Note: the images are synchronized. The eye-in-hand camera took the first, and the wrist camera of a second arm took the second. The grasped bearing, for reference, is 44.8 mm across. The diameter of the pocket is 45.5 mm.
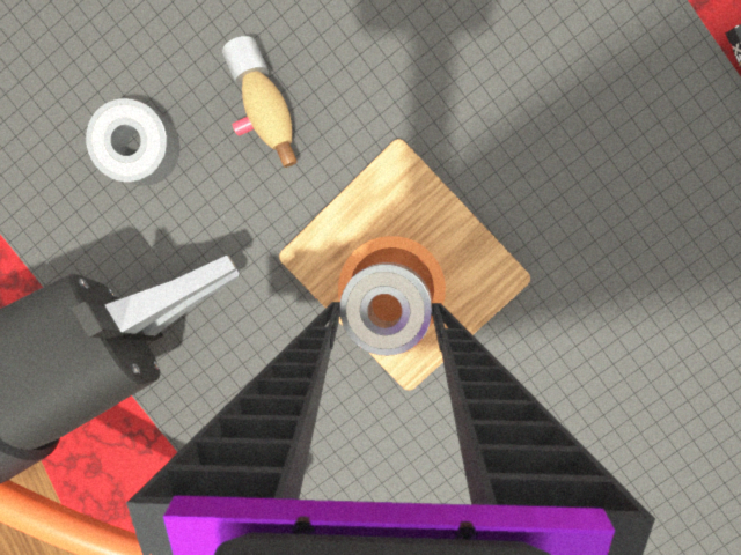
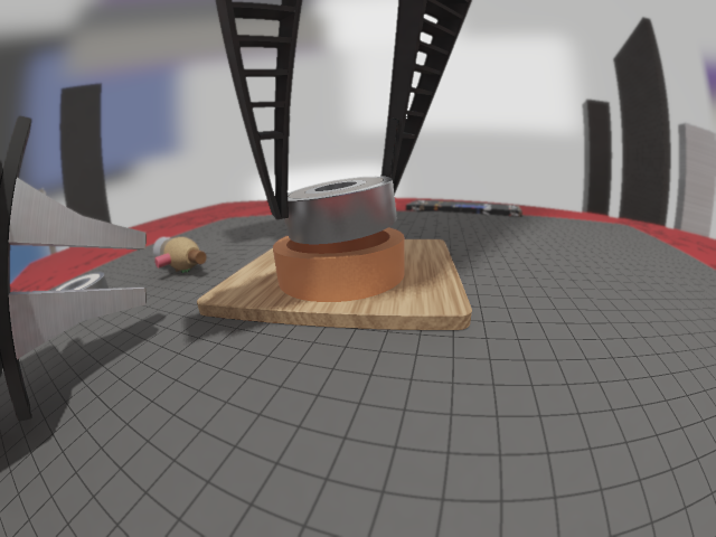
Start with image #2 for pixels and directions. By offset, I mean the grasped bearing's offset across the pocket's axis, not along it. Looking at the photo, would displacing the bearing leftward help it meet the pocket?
Yes

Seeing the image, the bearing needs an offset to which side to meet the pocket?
The left

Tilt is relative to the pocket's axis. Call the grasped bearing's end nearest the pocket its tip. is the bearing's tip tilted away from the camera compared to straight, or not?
yes

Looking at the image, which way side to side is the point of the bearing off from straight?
Right

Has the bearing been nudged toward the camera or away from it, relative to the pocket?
Toward it

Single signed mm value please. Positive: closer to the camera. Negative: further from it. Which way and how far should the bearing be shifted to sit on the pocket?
-6.9
